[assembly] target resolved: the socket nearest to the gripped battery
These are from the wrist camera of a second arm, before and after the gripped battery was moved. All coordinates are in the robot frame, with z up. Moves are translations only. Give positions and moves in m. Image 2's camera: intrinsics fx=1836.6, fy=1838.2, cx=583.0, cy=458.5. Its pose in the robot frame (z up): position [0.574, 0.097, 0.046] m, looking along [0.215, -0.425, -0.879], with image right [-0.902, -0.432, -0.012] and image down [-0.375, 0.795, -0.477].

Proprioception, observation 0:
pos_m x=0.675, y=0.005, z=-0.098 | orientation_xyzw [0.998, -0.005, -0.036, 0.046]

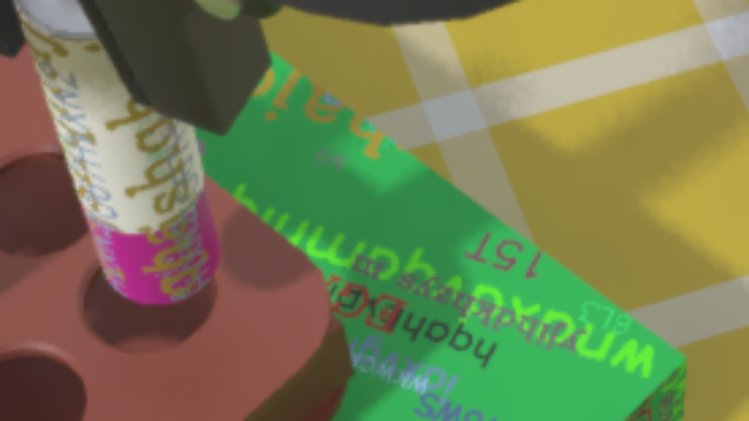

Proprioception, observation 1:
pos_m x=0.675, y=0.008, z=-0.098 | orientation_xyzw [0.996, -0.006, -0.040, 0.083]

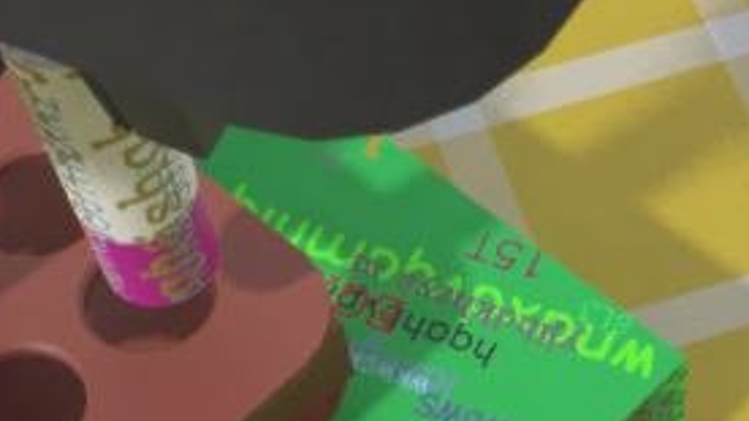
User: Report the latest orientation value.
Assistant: [0.996, -0.006, -0.040, 0.083]
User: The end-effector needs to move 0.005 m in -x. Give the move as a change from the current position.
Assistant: x=-0.005, y=0.000, z=0.000
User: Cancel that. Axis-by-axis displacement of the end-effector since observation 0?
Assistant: x=0.000, y=0.003, z=0.000
